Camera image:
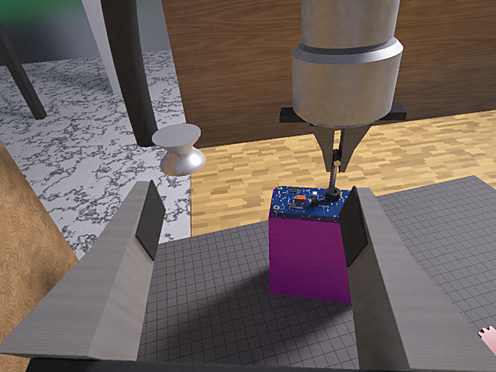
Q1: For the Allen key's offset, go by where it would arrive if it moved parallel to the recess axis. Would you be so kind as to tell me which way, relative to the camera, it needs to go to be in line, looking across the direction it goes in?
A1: Away from the camera
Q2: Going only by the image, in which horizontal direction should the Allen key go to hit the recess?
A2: Rightward
